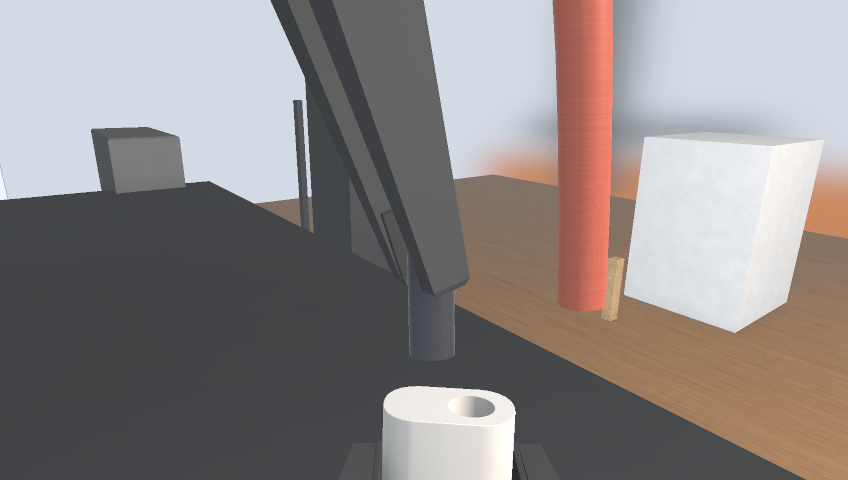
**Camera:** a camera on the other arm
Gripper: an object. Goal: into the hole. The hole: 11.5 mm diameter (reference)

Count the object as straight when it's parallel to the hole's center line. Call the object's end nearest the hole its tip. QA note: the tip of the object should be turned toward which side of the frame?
Left

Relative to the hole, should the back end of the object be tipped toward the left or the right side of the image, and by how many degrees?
Toward the right side, 3 degrees

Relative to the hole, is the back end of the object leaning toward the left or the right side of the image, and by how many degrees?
Toward the left side, 3 degrees

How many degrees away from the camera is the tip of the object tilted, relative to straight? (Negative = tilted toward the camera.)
-2°

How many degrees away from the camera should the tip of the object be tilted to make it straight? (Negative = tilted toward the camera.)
2°

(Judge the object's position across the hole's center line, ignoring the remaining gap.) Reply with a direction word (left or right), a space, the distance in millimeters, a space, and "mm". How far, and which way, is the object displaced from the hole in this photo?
left 9.9 mm

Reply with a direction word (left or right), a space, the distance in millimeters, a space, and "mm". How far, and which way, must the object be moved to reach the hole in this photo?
right 9.9 mm
